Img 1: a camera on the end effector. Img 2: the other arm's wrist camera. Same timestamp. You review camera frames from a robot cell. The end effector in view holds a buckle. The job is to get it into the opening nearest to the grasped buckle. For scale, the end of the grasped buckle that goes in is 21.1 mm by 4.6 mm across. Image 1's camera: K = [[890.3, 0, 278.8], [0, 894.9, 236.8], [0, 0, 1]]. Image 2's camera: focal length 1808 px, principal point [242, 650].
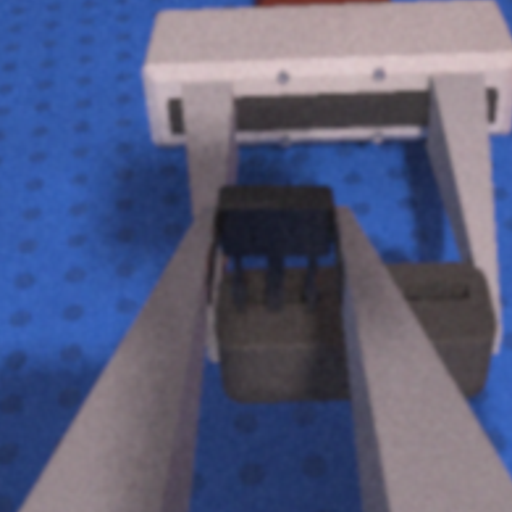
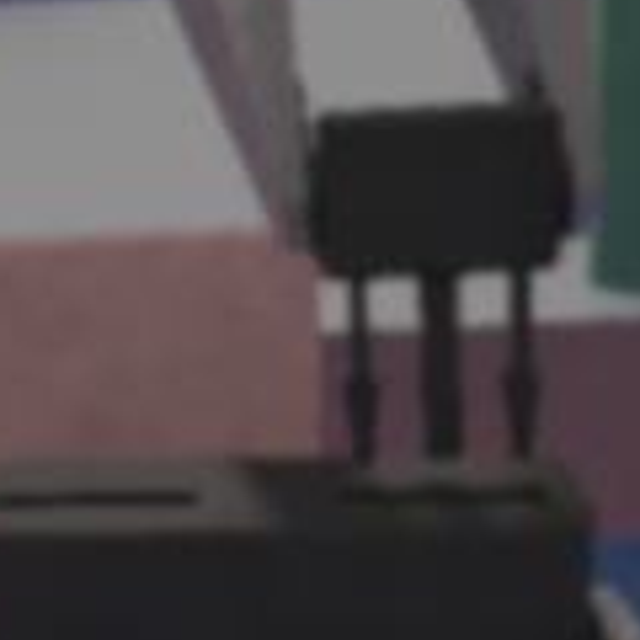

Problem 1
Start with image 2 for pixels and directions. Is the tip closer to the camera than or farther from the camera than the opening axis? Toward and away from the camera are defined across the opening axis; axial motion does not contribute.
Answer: Farther

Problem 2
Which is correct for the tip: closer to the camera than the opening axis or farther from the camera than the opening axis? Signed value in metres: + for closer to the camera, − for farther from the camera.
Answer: -0.006

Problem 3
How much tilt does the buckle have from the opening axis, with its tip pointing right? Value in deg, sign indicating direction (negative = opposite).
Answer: 2

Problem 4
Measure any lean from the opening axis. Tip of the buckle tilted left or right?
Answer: Right
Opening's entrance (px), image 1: [276, 296]
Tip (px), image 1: [275, 307]
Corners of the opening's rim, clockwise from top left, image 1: [232, 289], [320, 286], [321, 302], [232, 305]
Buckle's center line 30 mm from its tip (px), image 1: [275, 214]
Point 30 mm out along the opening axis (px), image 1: [271, 205]
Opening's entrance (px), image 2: [445, 495]
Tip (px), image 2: [441, 455]
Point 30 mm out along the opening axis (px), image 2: [453, 204]
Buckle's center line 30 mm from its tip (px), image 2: [437, 170]
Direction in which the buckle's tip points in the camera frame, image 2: [0.06, 0.92, 0.38]
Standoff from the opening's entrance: 0.003 m
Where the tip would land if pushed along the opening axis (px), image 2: [440, 478]
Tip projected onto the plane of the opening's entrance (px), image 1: [276, 314]
